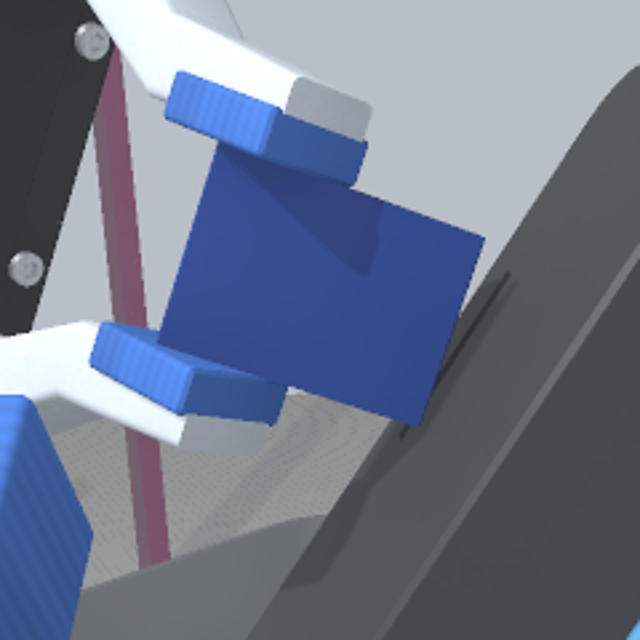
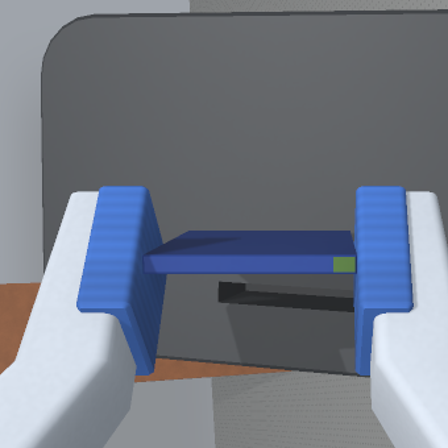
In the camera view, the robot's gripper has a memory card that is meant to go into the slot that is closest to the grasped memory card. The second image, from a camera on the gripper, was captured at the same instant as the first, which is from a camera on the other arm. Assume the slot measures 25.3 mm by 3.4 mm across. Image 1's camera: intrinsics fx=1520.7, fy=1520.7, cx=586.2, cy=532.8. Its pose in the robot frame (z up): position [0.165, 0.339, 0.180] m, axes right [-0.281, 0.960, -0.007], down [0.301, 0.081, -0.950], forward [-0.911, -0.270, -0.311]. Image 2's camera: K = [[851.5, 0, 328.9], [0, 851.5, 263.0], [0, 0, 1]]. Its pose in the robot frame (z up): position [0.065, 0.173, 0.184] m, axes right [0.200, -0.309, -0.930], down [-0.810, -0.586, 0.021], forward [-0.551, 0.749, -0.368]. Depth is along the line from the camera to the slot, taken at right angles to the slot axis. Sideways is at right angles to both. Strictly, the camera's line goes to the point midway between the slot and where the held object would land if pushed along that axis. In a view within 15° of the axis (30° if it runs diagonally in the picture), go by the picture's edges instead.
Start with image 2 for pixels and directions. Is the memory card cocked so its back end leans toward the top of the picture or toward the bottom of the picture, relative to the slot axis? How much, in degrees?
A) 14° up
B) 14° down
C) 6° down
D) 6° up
C
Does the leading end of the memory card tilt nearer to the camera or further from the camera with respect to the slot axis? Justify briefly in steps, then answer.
Leading end at (269, 237)
30 mm back along its center line: (251, 262)
If it were straight, that would be at (188, 260)
The difference has a component of 53.7 px nearer to the camera
At about 8.14 px/mm, that's 53.7 / 8.14 = 6.6 mm
Its back end leans asin(6.6 / 30) = 13° that way, so its leading end points further from the camera
Answer: further
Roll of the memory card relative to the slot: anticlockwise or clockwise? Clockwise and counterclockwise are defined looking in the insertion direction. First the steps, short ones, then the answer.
Across its leading end, its midline runs from (189, 237) to (350, 237)
Matched to the slot, that would run from (189, 235) to (350, 239)
So it's rolled about 2° anticlockwise
Answer: anticlockwise
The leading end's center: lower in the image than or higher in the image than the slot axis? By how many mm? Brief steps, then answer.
Leading end at (269, 237), slot at (295, 297)
Gap along the axis ≈ 3.9 mm
Pushed straight in, it lands at (277, 235)
Its miss has a component of 64.2 px toward the top of the picture
Scale that way ≈ 6.51 px/mm
Offset = 64.2 / 6.51 = 9.9 mm
Answer: higher, 9.9 mm
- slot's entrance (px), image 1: (453, 356)
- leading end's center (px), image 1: (451, 333)
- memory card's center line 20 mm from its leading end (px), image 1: (289, 277)
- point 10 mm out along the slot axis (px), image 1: (387, 313)
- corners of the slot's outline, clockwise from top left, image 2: (218, 281), (376, 291), (375, 314), (218, 302)
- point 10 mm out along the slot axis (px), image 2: (275, 308)
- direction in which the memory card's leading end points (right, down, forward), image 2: [0.00, -0.13, 0.99]
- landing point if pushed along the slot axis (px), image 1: (478, 350)
